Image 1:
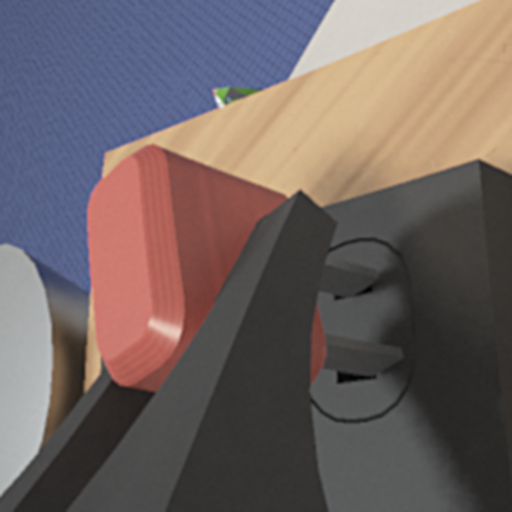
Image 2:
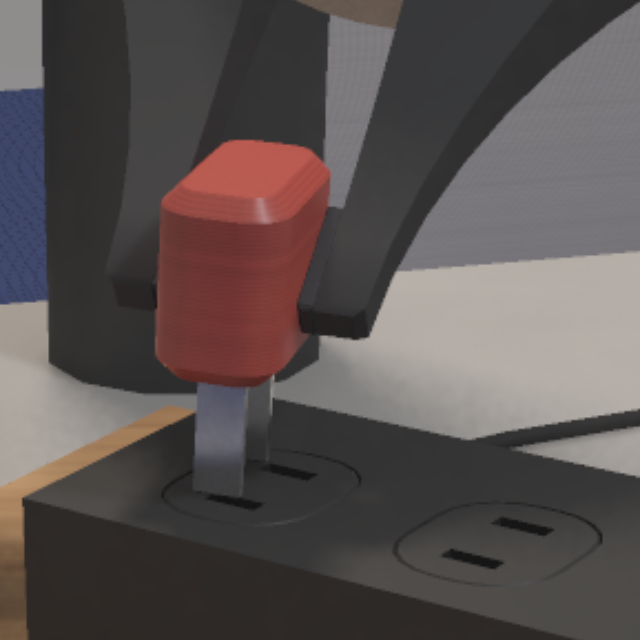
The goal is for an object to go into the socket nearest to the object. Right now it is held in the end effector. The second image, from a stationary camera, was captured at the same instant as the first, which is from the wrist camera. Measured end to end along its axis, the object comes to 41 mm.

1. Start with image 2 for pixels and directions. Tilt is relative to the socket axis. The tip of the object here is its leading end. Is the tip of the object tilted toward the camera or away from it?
away
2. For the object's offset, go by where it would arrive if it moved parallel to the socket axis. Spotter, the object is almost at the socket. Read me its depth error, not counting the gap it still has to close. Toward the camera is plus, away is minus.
-2.4 mm
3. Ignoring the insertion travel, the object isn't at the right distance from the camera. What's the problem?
It's too far from the camera.
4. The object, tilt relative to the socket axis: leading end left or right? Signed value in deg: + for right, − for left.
-3
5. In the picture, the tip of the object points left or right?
left
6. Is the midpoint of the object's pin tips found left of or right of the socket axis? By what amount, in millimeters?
left, 4.0 mm
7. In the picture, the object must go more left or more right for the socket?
More right
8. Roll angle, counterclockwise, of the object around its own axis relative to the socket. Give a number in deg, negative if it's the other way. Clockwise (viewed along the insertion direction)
18
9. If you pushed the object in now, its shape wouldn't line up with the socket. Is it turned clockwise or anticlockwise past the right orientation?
It's turned anticlockwise past it.
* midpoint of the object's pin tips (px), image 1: (376, 322)
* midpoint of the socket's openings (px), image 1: (354, 329)
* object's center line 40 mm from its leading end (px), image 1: (125, 258)
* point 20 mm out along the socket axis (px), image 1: (247, 303)
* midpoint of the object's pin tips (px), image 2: (231, 476)
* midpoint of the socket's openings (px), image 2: (261, 486)
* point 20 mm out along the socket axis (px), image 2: (263, 338)
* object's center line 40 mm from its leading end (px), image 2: (248, 177)
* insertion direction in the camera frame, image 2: [0.02, 0.89, 0.46]
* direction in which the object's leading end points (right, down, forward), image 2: [-0.02, 0.87, 0.50]
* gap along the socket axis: 0.5 mm
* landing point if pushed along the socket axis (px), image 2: (231, 479)
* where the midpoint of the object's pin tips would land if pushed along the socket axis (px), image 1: (378, 323)
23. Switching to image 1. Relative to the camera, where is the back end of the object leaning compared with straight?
Away from the camera
